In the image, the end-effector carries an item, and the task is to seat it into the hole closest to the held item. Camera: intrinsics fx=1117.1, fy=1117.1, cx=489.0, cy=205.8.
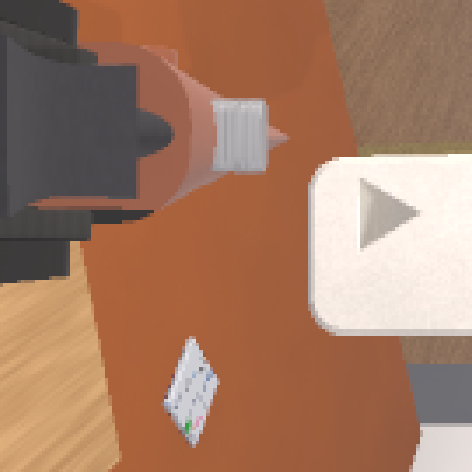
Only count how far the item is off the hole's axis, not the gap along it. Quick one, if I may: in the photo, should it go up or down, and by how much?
Down, 8 mm
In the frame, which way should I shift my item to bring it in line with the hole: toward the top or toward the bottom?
bottom
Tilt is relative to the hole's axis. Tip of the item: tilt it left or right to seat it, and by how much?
Right by 7.7°
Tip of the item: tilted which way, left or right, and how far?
7.7° to the left
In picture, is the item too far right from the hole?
No
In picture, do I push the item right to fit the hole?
Yes
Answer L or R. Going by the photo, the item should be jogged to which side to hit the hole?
R
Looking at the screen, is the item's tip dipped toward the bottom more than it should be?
No
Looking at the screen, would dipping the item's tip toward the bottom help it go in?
Yes
